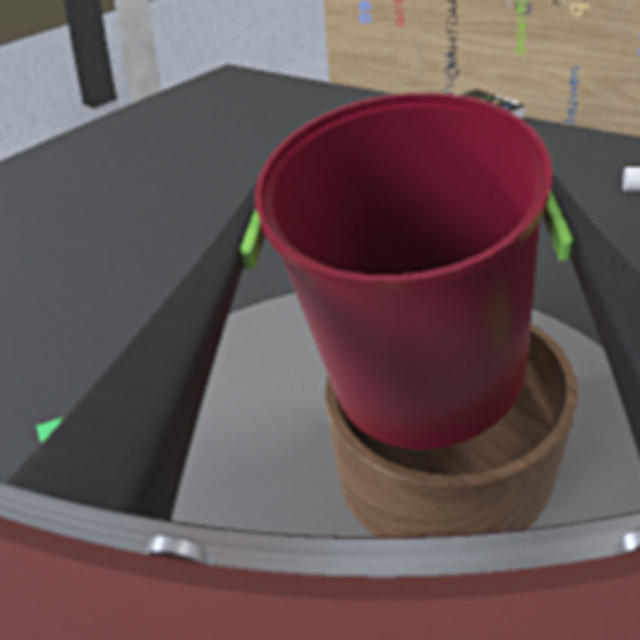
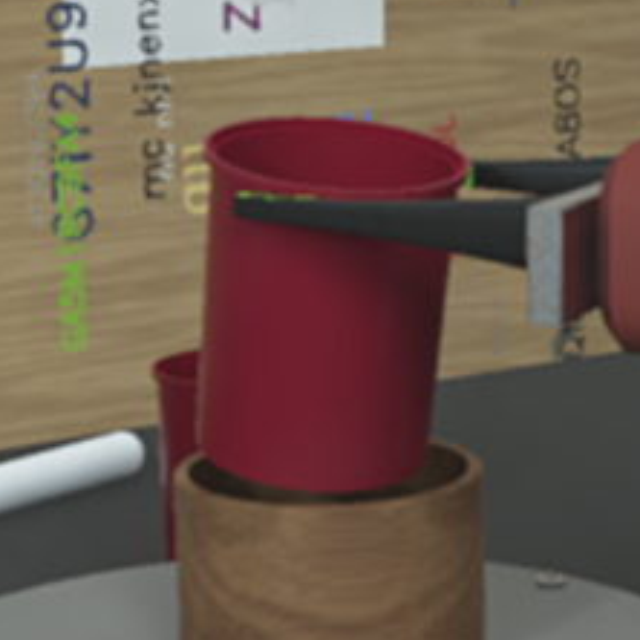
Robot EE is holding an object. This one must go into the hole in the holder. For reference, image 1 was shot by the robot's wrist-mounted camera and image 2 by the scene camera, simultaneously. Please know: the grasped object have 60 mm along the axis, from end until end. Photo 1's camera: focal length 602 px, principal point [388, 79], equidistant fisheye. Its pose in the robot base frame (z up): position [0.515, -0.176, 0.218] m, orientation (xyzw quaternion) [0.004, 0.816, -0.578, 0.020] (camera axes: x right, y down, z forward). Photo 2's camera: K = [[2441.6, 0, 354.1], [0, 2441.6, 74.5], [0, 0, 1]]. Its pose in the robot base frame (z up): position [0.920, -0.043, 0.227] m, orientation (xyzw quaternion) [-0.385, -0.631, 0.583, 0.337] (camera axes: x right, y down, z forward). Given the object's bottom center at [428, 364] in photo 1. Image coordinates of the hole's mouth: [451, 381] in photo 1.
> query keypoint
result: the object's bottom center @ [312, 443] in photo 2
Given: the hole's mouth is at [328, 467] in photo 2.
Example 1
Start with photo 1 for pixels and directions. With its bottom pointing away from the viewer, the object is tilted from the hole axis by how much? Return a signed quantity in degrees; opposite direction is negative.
10
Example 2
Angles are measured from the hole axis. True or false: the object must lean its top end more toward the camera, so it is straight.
False
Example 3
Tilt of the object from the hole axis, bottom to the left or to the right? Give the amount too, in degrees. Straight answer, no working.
4° right
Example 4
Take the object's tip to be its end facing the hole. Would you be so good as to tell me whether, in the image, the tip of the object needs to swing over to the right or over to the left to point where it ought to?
It needs to swing 4° over to the left.
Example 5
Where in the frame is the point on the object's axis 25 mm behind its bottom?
[419, 299]
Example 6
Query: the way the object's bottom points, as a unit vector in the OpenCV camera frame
[0.12, 0.87, 0.48]
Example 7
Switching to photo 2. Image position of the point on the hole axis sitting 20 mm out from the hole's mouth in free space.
[325, 368]
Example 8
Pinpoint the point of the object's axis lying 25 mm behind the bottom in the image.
[322, 323]
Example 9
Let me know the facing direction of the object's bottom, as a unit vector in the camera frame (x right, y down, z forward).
[-0.08, 0.97, 0.24]
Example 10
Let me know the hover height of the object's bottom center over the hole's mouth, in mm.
6.1
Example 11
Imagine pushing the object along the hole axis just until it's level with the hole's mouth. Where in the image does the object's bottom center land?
[312, 473]
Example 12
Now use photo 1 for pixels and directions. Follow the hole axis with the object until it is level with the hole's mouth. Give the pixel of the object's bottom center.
[428, 381]
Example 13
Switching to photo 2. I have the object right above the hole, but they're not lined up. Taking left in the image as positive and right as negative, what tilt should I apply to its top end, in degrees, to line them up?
6°
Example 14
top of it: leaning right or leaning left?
right
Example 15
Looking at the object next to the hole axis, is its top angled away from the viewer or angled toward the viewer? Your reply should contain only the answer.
Toward
